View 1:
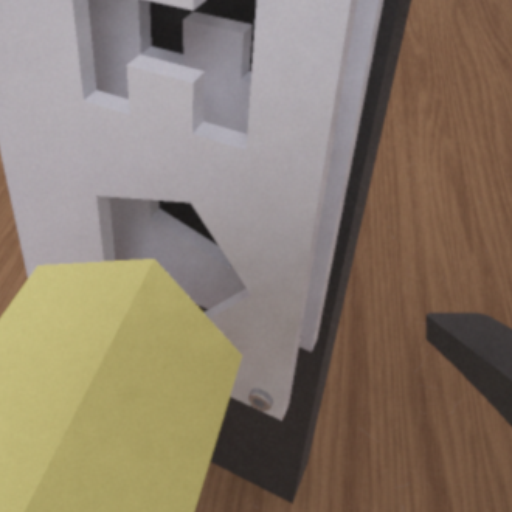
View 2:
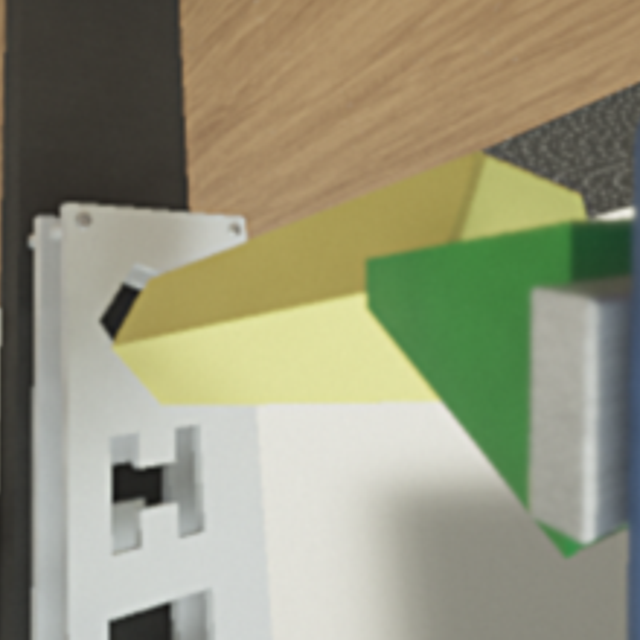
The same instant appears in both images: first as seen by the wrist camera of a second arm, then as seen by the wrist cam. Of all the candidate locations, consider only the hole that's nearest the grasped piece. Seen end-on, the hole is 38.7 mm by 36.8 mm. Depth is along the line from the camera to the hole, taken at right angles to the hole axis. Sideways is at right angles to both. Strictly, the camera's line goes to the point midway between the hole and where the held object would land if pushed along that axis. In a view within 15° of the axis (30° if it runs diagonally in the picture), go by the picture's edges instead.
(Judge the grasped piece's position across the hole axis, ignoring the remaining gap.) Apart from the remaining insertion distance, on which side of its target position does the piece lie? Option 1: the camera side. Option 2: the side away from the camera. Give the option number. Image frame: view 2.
1
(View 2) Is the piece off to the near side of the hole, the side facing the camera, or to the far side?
near
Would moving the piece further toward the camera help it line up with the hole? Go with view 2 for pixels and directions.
No
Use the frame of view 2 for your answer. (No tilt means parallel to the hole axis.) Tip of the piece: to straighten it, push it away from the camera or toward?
Toward
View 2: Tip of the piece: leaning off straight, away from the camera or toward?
Away
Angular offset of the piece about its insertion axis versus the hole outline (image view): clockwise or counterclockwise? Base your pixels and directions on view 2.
counterclockwise
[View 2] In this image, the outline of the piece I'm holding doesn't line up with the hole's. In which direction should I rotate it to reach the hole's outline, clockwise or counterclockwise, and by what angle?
Clockwise, 4°.
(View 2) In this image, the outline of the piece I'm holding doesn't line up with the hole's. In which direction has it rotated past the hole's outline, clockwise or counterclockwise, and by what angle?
Counterclockwise, 4°.
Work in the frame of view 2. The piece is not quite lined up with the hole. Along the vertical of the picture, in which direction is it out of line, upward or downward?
Downward
